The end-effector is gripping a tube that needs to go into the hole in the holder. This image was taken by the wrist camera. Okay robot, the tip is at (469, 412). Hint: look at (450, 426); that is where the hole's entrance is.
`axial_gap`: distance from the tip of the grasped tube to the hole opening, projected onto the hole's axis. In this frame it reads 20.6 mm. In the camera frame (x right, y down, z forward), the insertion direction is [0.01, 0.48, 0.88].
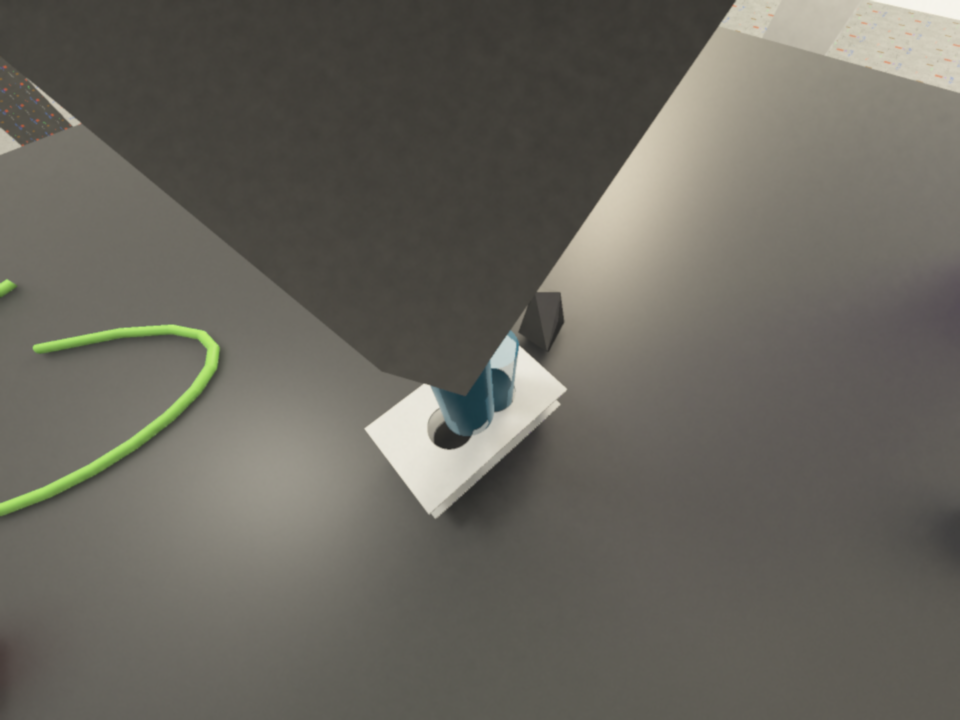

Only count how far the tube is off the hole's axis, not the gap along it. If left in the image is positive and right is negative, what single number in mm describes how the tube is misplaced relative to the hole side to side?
-7 mm
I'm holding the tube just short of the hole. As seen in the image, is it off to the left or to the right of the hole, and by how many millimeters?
To the right, 7 mm
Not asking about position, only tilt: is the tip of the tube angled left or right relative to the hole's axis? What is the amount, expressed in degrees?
right, 2 degrees
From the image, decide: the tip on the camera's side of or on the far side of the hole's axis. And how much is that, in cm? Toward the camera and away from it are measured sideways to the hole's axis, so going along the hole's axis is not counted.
camera's side, 0.5 cm
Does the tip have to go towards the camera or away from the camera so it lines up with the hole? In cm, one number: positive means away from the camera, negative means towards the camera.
+0.5
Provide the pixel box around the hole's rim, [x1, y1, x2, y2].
[426, 404, 474, 449]
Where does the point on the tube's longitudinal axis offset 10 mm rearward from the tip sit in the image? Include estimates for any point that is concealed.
(466, 400)
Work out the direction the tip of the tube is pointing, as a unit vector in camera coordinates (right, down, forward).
[0.04, 0.48, 0.88]
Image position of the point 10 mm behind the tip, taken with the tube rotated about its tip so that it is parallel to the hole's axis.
(467, 400)
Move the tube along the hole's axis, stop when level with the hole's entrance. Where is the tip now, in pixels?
(472, 433)
